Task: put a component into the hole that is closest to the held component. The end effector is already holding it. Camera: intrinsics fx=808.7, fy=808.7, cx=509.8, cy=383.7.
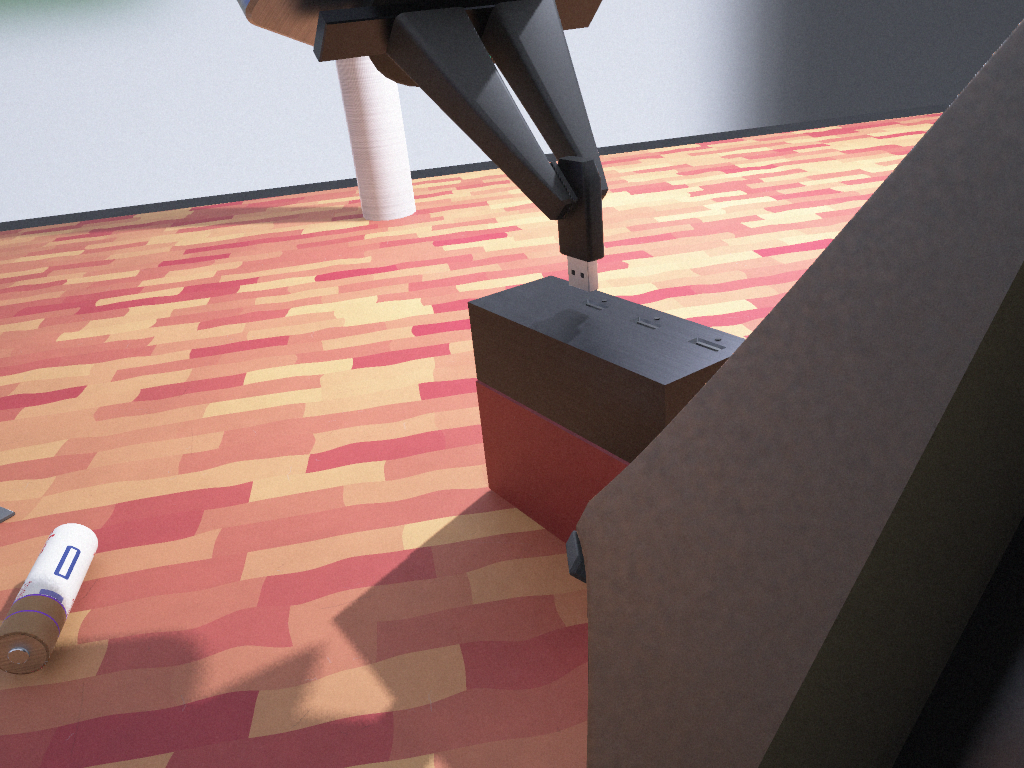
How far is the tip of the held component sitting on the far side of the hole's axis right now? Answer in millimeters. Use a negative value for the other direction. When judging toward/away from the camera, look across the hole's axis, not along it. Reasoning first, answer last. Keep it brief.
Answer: Bottom at (583, 287), hole at (593, 304)
Gap along the axis ≈ 7.3 mm
Pushed straight in, it lands at (584, 306)
Its miss has a component of 0.8 px closer to the camera
Scale that way ≈ 0.95 px/mm
Offset = 0.8 / 0.95 = 0.8 mm
Answer: -0.8
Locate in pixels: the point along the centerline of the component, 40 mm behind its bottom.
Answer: (577, 176)
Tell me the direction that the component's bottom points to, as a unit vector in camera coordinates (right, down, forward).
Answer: [0.09, 0.90, 0.43]
